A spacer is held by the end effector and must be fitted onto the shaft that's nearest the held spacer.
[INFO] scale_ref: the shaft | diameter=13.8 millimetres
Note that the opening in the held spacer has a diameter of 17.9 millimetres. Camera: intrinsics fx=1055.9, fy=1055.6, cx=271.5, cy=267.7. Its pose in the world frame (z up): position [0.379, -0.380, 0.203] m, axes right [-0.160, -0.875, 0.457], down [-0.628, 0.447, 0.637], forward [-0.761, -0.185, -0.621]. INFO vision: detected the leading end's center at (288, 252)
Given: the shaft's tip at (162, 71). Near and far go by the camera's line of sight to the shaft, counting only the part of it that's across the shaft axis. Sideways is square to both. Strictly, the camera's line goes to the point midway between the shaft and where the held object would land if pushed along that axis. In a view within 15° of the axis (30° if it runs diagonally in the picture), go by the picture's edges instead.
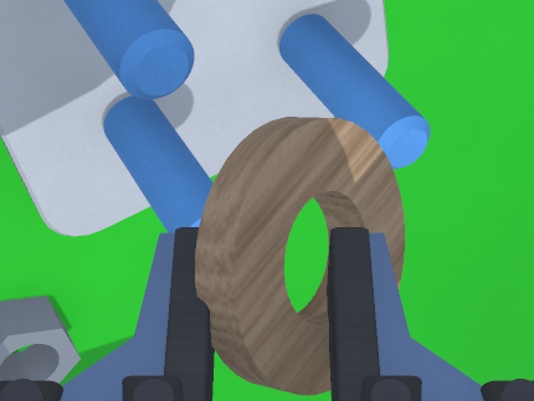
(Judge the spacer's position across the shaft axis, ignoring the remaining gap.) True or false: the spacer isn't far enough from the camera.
True
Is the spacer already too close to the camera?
Yes
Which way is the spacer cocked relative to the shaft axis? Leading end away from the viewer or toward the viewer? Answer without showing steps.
away
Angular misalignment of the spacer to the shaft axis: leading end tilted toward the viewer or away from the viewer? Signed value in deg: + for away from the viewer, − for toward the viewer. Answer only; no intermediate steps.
10
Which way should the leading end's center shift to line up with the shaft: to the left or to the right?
right
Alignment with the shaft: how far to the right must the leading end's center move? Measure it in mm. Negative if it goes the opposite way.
1.2
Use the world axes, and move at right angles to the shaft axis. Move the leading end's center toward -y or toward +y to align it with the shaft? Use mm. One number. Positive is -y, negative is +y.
2.2
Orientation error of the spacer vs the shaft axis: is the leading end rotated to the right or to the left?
left
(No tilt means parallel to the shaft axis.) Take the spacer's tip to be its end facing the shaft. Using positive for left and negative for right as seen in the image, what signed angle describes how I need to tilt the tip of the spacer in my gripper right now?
-34°
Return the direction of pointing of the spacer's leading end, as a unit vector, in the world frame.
[-0.29, 0.49, -0.82]
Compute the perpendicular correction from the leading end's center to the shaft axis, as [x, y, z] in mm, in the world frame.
[-3.6, -2.2, 0.0]
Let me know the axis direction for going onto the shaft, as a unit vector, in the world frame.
[0.00, 0.00, -1.00]
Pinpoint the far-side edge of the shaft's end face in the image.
(175, 88)
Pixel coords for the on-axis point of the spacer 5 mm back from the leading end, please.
(317, 256)
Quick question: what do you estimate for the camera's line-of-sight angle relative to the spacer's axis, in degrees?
51°
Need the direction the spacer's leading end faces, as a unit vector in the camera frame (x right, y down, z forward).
[-0.76, -0.12, 0.64]
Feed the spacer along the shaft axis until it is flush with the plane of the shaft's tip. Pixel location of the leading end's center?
(145, 60)
